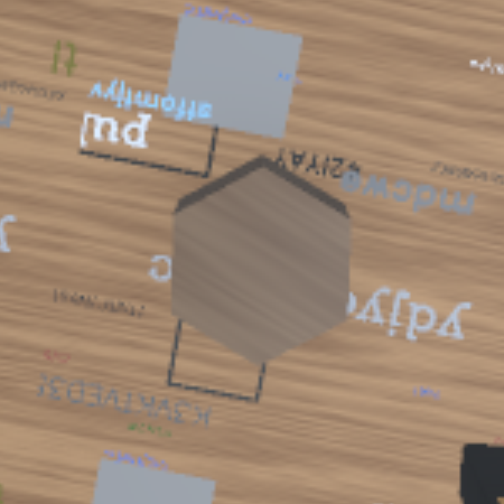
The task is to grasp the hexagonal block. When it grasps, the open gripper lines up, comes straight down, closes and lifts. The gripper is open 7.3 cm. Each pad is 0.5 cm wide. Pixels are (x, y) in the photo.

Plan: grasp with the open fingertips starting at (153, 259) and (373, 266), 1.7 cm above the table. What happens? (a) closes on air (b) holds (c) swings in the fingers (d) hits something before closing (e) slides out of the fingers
b
